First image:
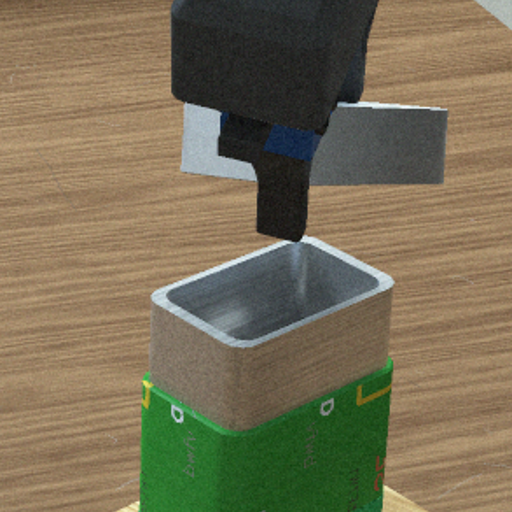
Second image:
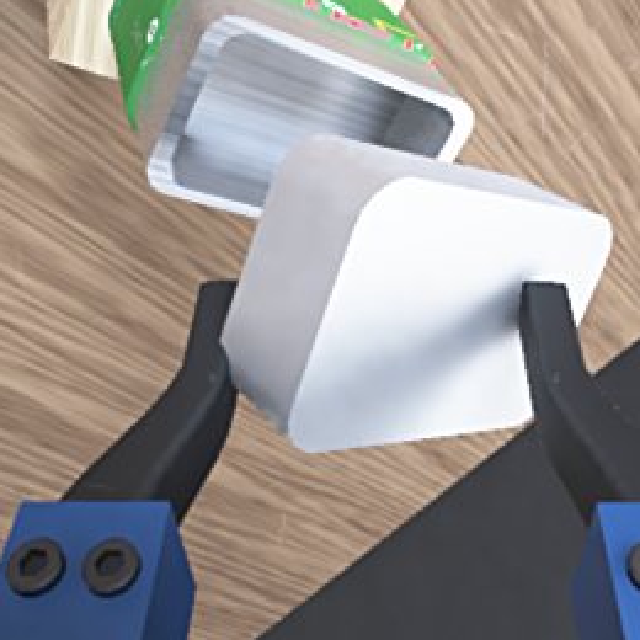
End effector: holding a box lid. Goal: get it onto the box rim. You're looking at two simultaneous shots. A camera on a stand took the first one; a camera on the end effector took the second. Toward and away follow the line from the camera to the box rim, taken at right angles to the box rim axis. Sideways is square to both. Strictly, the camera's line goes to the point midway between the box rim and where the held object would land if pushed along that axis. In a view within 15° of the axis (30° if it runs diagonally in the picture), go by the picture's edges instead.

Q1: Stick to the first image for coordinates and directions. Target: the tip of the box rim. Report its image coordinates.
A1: [273, 289]
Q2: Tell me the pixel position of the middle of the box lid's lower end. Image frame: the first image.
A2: [313, 178]
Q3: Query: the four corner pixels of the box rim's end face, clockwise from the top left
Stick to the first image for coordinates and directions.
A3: [142, 295], [304, 232], [402, 282], [239, 352]
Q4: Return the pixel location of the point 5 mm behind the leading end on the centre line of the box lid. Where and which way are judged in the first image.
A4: [315, 157]
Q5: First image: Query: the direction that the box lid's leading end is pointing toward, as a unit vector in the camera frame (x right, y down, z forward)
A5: [-0.06, 1.00, 0.07]
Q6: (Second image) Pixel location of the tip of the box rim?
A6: [318, 146]
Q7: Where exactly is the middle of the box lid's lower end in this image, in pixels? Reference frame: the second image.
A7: [392, 271]
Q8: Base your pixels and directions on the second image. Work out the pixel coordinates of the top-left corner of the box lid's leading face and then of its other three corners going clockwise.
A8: [288, 124], [539, 183], [464, 372], [203, 385]
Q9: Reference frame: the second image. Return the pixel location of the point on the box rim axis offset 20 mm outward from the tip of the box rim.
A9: [350, 205]
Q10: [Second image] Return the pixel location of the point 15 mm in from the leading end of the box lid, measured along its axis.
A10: [456, 312]
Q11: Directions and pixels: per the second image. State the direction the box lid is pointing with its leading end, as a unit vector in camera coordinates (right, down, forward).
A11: [-0.64, -0.38, 0.67]
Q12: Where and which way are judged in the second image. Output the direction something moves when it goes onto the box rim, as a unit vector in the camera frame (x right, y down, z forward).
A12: [-0.32, -0.56, 0.76]
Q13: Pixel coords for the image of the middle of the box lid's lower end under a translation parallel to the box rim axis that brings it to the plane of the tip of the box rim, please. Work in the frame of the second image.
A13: [340, 176]
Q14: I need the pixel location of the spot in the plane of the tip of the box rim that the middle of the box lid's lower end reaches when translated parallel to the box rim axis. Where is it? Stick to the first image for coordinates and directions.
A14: [307, 287]
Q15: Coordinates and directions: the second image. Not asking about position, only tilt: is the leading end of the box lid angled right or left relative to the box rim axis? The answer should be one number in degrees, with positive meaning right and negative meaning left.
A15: -21.5
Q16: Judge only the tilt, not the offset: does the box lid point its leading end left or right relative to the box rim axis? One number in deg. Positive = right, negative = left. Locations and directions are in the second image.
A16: -21.5
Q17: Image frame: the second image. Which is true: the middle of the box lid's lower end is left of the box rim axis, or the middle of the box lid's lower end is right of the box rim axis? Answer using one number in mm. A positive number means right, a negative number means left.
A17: 0.9
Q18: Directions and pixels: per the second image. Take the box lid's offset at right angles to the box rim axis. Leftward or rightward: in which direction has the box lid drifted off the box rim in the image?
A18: Rightward
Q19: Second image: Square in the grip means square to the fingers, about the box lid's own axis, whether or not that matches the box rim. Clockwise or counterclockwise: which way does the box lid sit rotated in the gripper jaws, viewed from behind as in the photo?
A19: Clockwise
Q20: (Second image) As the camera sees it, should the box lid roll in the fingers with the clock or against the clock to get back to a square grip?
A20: against the clock
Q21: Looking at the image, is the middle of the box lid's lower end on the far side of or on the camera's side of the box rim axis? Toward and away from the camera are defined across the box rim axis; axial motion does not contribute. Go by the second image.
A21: Far side
